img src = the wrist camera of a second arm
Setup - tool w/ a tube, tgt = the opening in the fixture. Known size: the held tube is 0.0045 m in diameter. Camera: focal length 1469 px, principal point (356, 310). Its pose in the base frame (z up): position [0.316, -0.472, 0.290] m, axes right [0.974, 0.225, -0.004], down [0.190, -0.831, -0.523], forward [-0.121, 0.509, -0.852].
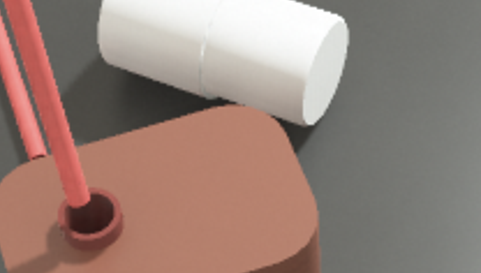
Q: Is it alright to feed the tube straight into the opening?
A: Not yet. Swing the tube's rear end 20 degrees nearer to the camera, pivoting on its lower end. Then push it straight in.
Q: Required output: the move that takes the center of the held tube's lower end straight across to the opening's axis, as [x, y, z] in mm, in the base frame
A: [0.8, 1.1, 0.0]
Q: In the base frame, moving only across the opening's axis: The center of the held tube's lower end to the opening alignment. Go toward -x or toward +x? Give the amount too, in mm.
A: +x, 0.8 mm
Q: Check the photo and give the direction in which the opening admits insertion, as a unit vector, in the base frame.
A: [0.00, 0.00, -1.00]
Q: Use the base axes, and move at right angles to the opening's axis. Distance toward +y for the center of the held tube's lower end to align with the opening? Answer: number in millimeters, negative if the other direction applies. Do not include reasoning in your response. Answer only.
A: 1.1
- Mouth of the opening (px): (89, 213)
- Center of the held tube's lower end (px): (78, 200)
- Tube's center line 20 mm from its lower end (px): (52, 114)
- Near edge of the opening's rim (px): (94, 233)
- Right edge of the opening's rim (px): (114, 206)
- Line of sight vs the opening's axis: 37 degrees
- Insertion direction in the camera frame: [0.00, 0.52, 0.85]
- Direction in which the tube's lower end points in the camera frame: [0.13, 0.76, 0.64]
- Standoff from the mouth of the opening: 5.7 mm
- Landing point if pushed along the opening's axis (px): (83, 216)
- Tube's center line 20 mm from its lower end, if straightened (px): (61, 136)
